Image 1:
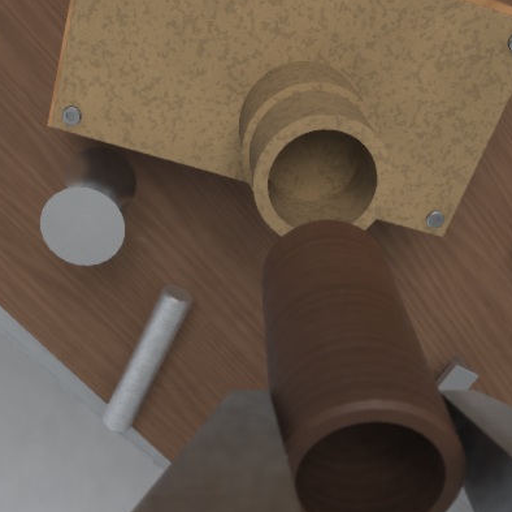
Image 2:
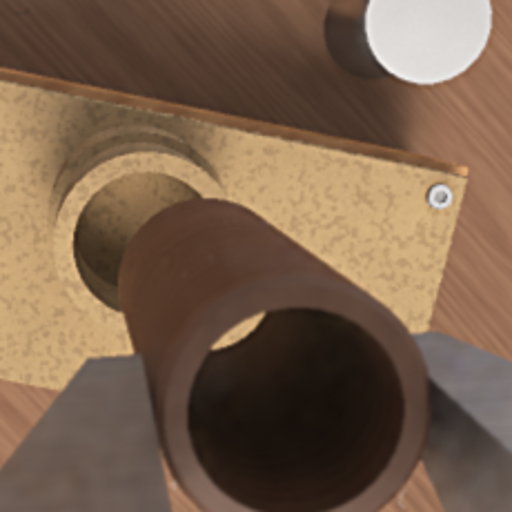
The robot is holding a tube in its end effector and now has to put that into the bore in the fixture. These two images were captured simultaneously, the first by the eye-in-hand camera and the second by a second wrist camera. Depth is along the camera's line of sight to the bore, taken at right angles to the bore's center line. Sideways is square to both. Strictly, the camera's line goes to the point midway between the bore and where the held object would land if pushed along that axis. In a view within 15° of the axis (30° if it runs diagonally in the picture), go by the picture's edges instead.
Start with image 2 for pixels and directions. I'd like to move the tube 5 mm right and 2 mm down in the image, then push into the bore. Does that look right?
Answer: No. That move goes the wrong way. Move the tube 5 mm left and 2 mm down in the image. Then push it straight in.
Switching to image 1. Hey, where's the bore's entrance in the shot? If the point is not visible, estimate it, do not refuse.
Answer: [322, 183]
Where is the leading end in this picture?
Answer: [324, 277]
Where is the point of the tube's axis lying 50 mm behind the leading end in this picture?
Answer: [365, 459]
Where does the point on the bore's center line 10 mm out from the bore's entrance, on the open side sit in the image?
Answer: [327, 198]
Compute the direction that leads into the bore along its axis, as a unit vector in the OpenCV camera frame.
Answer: [0.00, -0.49, 0.87]
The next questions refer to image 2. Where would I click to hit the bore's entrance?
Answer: [146, 245]
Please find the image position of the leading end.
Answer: [204, 283]
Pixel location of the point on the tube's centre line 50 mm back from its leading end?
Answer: [285, 399]
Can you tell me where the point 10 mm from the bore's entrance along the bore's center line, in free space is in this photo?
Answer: [150, 255]
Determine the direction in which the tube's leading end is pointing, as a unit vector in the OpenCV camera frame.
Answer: [-0.01, -0.14, 0.99]
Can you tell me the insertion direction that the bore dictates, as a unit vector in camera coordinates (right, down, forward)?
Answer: [0.02, -0.15, 0.99]
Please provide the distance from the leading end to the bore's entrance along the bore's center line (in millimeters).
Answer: 45 mm
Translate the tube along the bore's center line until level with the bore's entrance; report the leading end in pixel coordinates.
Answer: [175, 231]
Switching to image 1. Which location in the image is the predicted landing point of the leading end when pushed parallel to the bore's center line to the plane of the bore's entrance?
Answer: [299, 191]
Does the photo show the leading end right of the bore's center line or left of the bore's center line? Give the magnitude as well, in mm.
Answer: Left, 6 mm
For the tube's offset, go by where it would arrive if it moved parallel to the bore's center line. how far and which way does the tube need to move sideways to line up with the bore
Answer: 6 mm right
